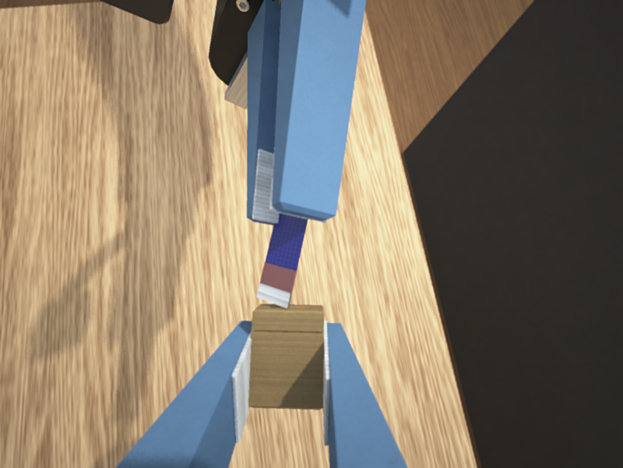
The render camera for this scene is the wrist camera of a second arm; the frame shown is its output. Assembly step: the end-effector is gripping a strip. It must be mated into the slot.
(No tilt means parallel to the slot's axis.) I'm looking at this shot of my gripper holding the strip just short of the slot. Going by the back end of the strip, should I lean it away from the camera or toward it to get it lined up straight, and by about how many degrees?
Away from the camera, 2°
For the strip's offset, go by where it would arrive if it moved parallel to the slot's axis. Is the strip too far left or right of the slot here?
left
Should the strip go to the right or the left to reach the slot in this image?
The right
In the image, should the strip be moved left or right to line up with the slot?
Right
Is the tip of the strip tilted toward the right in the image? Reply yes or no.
no
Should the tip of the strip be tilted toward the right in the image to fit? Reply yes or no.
yes
